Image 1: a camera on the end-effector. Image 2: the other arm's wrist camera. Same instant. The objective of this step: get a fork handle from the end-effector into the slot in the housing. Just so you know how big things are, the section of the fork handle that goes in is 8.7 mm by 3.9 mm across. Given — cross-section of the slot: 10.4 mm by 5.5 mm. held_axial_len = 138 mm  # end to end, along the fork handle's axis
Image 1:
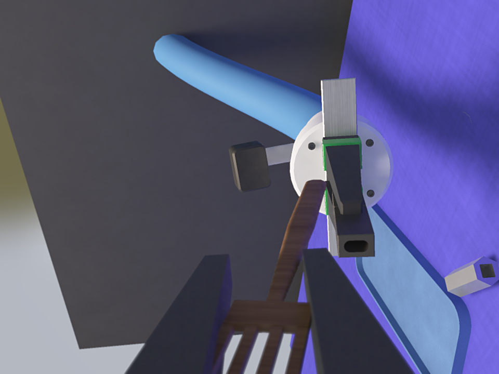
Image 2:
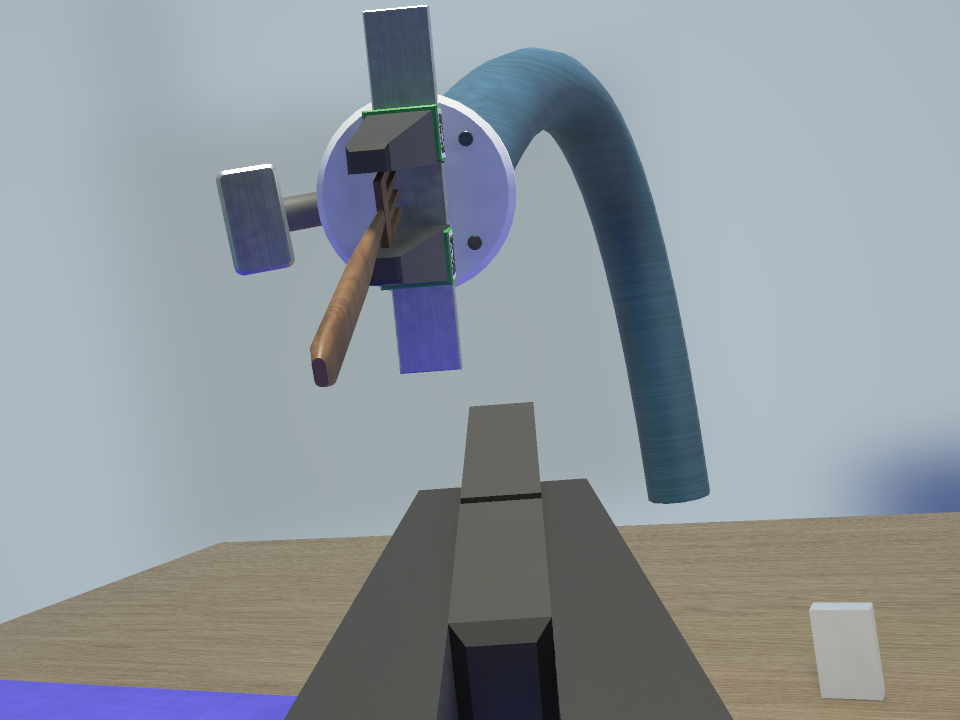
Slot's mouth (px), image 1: (356, 246)
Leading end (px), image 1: (316, 182)
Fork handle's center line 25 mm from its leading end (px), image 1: (309, 201)
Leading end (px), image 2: (319, 372)
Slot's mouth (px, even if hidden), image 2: (505, 446)
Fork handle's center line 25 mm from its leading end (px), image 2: (341, 319)
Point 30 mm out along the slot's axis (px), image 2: (504, 389)
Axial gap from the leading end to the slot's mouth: 0.4 mm
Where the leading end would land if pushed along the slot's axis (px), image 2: (319, 373)
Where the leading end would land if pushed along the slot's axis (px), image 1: (316, 181)

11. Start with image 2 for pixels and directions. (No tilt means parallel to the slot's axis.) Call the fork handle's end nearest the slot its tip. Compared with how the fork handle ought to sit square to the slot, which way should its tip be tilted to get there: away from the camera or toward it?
Toward it

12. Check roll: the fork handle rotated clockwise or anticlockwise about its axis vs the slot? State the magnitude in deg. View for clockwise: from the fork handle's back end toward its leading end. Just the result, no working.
0°

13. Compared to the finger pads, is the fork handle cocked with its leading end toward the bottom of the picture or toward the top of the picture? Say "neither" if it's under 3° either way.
Down

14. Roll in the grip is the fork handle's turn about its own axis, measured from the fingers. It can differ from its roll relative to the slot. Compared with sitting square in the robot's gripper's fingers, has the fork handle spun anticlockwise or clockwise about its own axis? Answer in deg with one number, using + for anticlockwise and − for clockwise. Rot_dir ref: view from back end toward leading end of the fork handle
0

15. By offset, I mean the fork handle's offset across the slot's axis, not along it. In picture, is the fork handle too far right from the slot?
No

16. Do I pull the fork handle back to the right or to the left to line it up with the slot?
right

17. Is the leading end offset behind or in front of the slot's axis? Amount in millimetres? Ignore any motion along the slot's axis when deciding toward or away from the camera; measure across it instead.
In front, 4.5 mm

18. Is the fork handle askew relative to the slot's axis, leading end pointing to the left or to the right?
Right

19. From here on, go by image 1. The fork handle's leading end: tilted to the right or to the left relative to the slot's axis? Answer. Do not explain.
Right
